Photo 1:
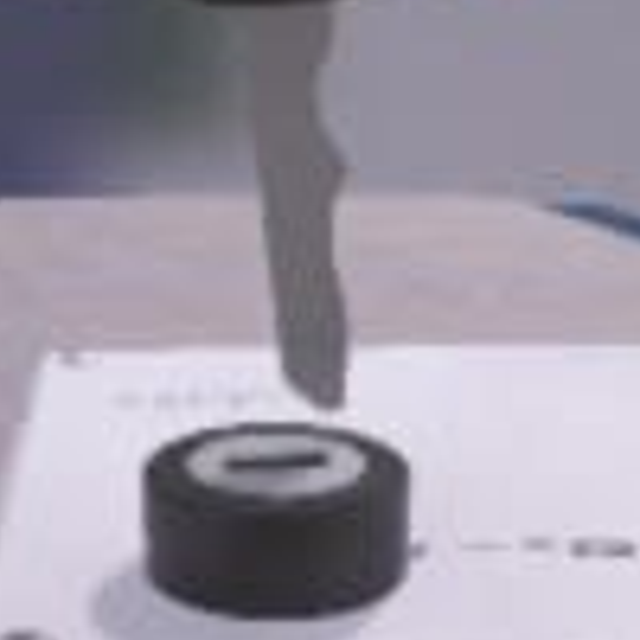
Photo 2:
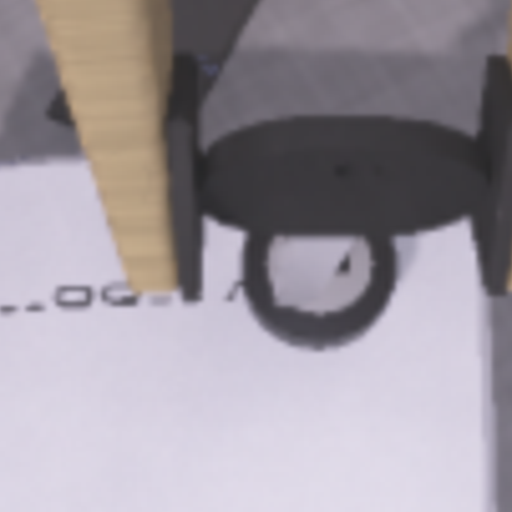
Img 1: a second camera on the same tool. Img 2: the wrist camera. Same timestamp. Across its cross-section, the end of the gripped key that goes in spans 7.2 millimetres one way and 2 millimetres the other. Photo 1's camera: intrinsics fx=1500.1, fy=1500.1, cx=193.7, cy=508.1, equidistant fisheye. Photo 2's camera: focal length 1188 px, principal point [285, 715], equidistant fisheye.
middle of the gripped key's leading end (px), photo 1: [331, 407]
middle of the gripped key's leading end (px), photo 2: [283, 298]
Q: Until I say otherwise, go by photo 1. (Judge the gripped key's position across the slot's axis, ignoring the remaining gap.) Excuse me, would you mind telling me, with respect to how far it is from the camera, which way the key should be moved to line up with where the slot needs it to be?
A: Nearer the camera
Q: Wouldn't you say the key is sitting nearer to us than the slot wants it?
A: No
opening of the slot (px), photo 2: [319, 263]
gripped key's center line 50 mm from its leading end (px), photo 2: [355, 159]
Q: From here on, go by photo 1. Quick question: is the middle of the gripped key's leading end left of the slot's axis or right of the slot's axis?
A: right
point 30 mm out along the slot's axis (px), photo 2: [330, 194]
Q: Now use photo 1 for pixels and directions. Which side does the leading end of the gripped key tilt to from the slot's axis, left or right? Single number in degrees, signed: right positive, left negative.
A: 6
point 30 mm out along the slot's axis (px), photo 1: [276, 54]
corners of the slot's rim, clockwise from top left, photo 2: [288, 253], [350, 253], [350, 273], [288, 274]
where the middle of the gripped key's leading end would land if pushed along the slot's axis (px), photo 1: [331, 439]
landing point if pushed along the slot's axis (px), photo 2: [283, 302]
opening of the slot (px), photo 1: [276, 463]
